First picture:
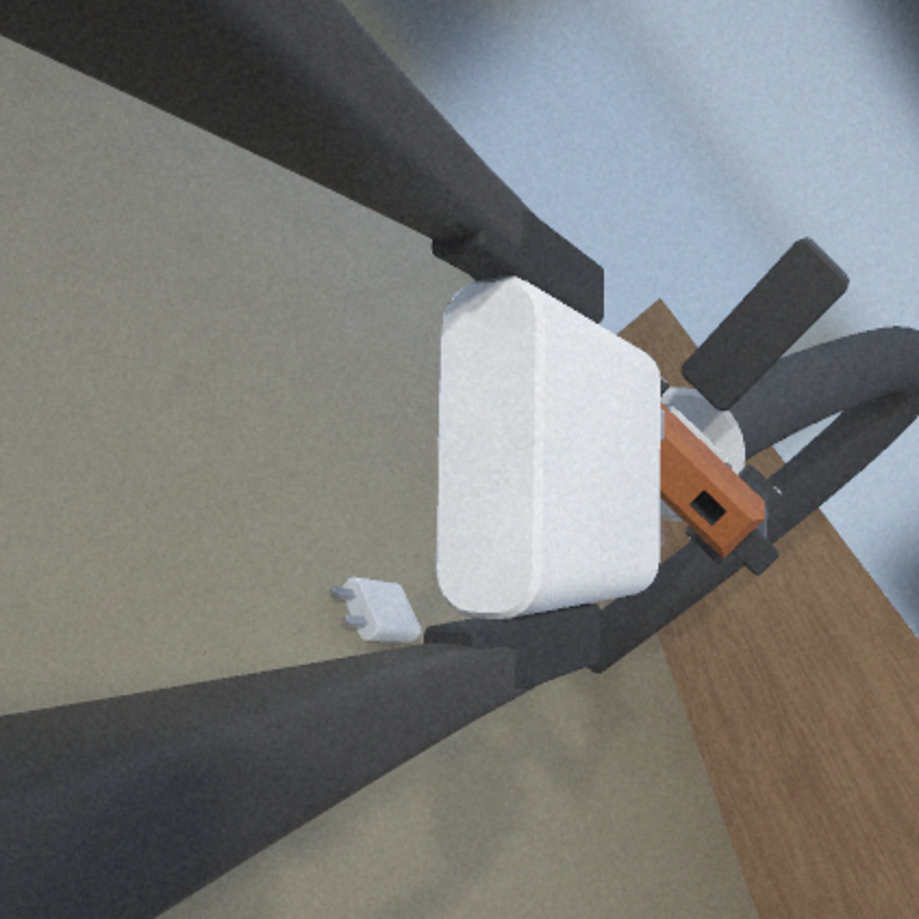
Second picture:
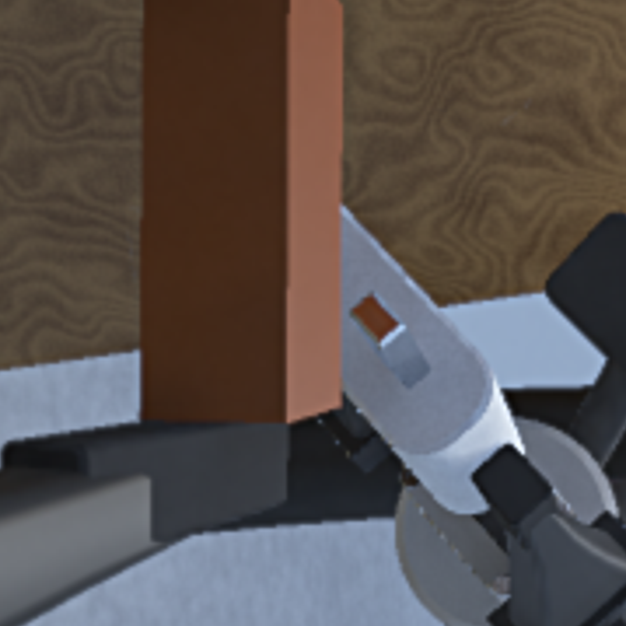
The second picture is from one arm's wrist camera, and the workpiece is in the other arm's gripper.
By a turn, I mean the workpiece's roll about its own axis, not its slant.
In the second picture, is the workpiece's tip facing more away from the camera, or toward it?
Toward
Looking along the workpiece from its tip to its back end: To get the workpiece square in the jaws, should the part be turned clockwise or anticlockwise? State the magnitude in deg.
0°
